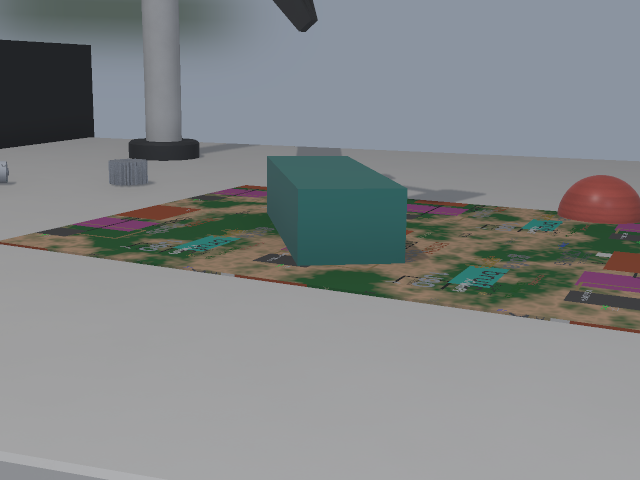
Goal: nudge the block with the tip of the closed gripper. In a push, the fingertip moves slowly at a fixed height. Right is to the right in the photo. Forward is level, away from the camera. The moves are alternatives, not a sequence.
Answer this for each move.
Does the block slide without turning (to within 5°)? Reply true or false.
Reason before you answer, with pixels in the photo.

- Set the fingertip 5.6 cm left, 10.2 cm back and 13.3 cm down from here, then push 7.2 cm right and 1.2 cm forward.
Center of mass: (326, 202)
Path: (221, 217) to (326, 216)
The line of the push goes through the center of mass.
That leaves almost no lever to turn it.
Answer: true

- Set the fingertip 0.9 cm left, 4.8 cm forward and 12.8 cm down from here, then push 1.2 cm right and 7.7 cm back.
Center of mass: (326, 202)
Path: (297, 182) to (310, 196)
Looking along the push, its line passes 0.2 cm right of the center of mass.
That leaves almost no lever to turn it.
Answer: true
